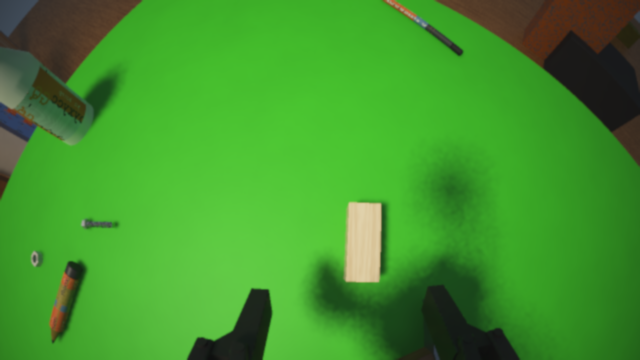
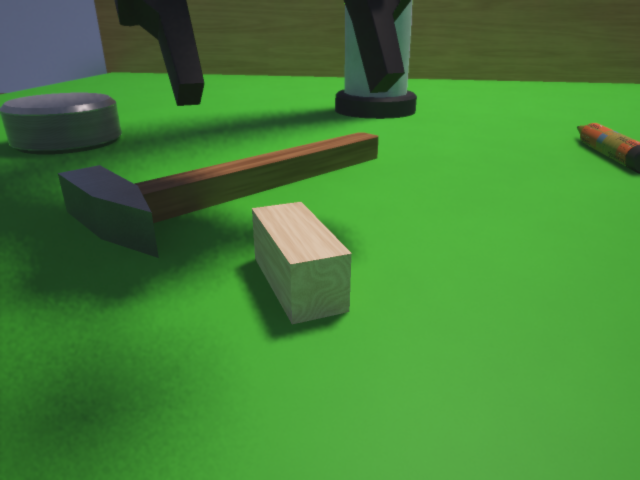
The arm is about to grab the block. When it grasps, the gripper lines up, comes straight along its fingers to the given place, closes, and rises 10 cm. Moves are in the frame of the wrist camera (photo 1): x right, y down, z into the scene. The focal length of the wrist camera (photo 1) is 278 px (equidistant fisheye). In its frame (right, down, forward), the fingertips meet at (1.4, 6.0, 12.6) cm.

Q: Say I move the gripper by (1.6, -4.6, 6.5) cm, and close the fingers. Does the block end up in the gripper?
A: Yes.

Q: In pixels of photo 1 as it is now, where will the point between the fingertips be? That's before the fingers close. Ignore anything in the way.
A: (364, 201)

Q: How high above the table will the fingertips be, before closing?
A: 2.1 cm

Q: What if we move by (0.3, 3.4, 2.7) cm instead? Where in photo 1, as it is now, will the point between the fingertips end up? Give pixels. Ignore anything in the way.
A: (348, 333)

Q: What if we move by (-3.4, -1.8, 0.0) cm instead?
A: (279, 269)

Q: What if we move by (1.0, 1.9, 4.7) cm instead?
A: (356, 298)

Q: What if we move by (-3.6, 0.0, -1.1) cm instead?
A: (272, 312)

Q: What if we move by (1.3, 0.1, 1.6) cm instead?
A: (369, 291)

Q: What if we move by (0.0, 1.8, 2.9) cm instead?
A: (343, 309)

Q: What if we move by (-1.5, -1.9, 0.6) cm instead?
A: (318, 263)

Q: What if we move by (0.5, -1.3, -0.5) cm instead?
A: (362, 281)
